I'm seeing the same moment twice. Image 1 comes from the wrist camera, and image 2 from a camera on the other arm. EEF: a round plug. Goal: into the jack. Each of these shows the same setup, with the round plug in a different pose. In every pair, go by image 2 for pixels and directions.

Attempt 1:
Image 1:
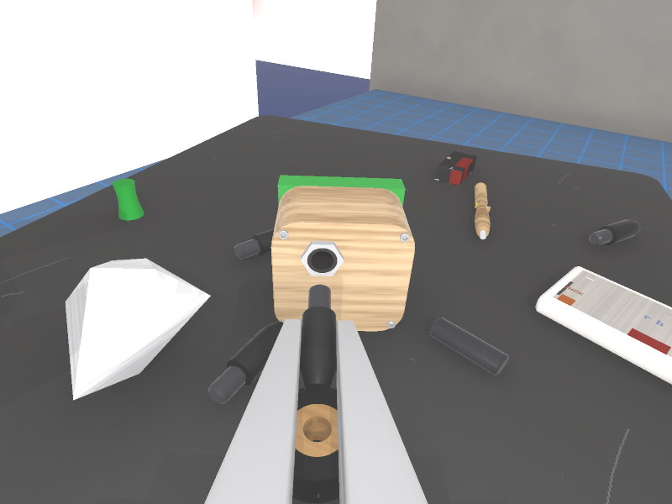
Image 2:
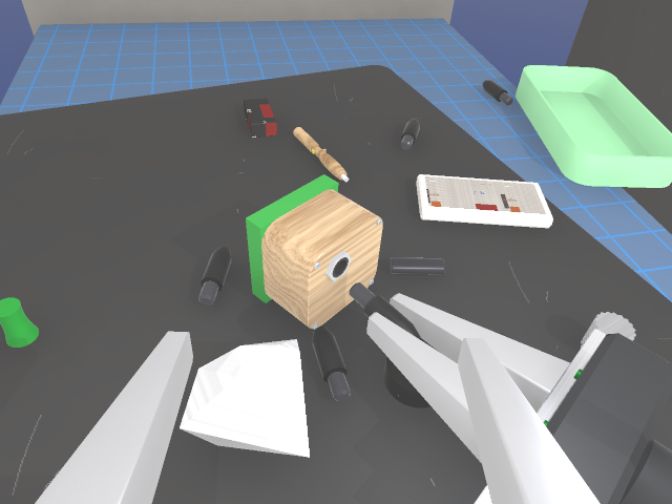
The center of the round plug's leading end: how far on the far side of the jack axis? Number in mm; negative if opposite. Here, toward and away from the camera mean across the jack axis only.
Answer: 5.1
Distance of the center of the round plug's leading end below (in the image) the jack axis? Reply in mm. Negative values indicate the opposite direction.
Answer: 4.9
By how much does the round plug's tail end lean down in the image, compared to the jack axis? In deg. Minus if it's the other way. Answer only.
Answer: 7
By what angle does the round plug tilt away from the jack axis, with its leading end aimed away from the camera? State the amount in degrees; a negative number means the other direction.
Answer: -9

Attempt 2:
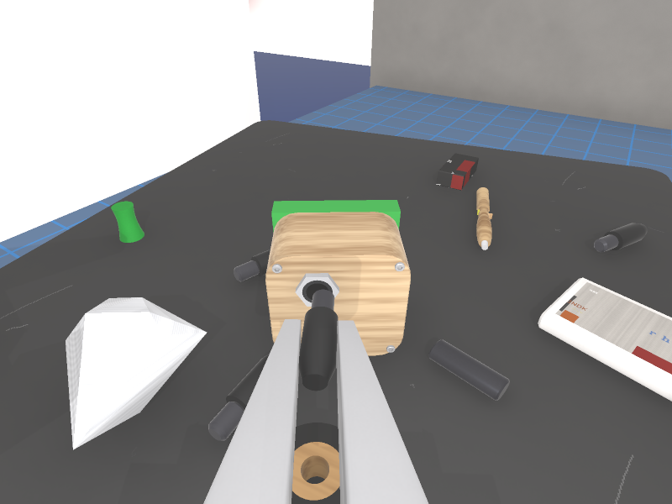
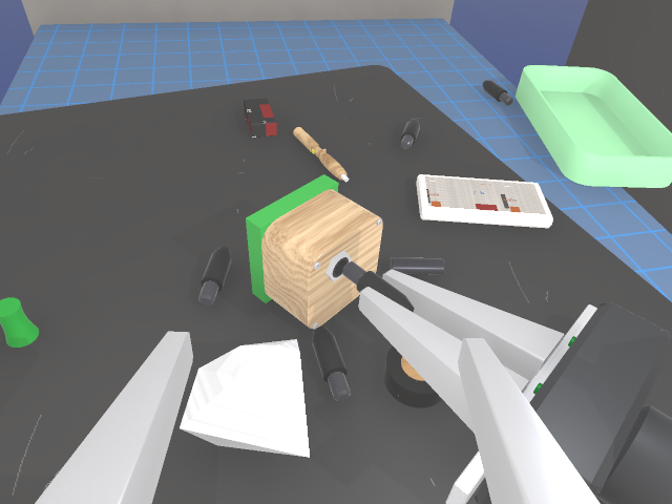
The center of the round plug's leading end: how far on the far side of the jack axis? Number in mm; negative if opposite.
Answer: 1.8
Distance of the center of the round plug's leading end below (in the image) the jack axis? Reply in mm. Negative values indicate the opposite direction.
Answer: -2.0
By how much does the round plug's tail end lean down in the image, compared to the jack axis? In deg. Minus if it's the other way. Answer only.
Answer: 3
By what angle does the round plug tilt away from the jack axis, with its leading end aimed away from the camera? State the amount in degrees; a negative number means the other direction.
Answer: 3
